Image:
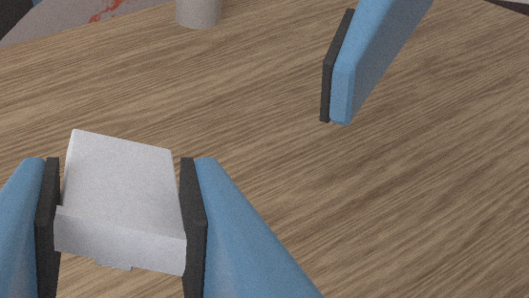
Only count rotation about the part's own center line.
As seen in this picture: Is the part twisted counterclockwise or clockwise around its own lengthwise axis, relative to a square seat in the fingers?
Clockwise

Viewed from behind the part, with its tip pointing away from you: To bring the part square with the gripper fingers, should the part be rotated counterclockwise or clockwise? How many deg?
Counterclockwise, 14°

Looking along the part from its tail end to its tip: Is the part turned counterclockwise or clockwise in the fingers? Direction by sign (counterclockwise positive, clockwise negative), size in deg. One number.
-14

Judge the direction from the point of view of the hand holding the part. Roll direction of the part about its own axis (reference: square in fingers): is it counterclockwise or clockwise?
Clockwise
